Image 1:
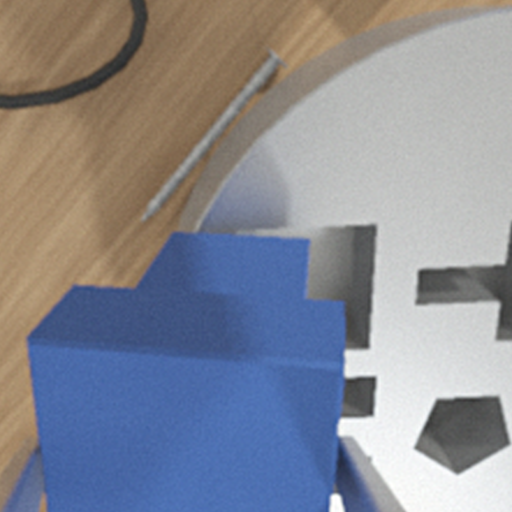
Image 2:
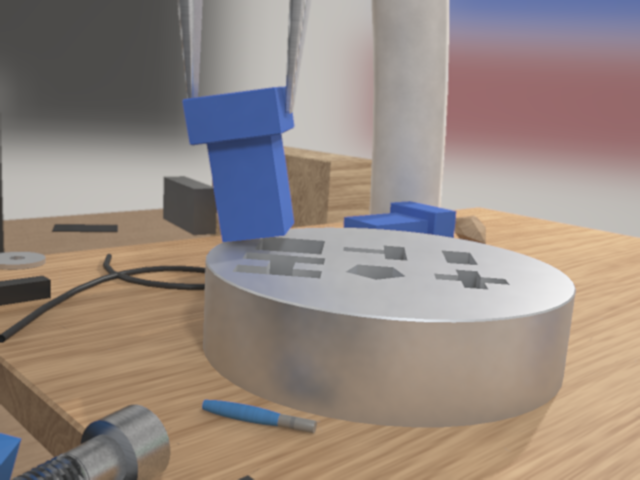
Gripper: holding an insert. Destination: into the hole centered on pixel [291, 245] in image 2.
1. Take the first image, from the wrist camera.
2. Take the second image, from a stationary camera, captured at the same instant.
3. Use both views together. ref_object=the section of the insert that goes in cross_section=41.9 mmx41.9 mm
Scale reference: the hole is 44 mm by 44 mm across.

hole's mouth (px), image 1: [305, 292]
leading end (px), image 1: [238, 298]
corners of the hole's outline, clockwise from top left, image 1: [236, 230], [377, 223], [370, 350], [239, 356]
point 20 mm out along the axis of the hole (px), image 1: [316, 317]
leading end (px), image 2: [259, 232]
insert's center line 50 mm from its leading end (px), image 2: [248, 159]
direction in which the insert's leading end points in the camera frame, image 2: [0.13, 0.97, 0.21]
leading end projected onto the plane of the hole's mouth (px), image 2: [259, 242]
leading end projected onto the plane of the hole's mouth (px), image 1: [237, 290]

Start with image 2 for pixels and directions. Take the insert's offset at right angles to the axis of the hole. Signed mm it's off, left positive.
21.9 mm

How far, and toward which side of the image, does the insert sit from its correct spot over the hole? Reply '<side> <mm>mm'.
left 21.9mm

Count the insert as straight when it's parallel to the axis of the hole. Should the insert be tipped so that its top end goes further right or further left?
right

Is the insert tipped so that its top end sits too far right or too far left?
left

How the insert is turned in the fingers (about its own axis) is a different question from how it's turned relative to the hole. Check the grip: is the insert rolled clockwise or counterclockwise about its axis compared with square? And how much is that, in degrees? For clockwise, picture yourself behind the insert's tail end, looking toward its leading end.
0°

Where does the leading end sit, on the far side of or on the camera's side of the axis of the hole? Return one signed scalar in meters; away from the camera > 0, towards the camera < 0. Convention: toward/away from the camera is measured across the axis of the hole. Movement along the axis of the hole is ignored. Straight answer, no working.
+0.0045

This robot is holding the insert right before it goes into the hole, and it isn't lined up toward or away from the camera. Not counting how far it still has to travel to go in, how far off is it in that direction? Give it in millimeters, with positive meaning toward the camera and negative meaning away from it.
-4.5 mm

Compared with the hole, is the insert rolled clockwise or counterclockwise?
clockwise
